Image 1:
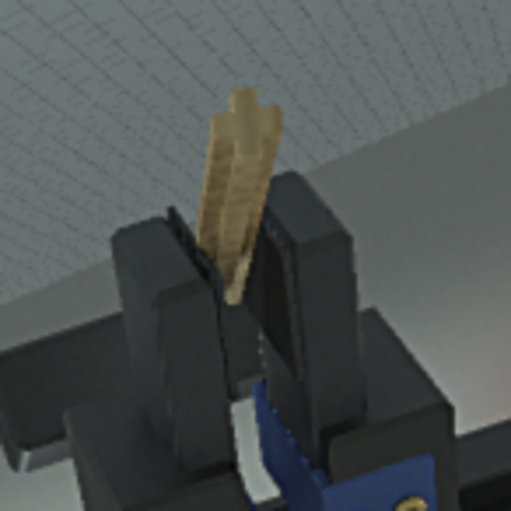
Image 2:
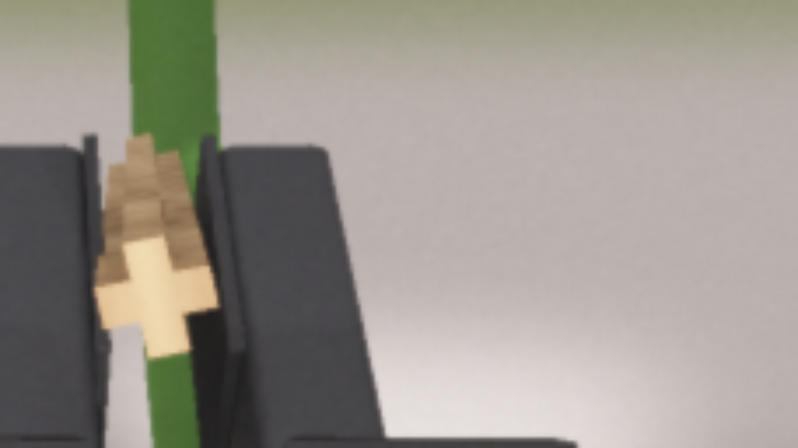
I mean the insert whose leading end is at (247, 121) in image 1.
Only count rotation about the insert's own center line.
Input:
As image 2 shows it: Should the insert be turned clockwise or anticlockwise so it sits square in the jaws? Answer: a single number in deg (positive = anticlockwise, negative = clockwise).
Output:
-12.4

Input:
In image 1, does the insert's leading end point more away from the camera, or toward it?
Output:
toward
